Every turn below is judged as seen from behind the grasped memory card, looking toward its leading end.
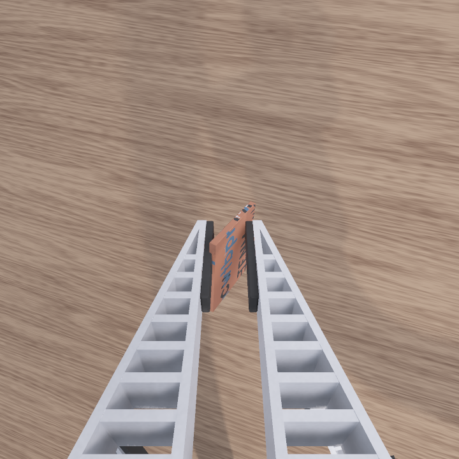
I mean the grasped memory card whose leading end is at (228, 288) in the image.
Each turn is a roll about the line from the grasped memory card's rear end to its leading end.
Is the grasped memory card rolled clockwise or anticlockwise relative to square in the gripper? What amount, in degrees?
Clockwise, 31 degrees
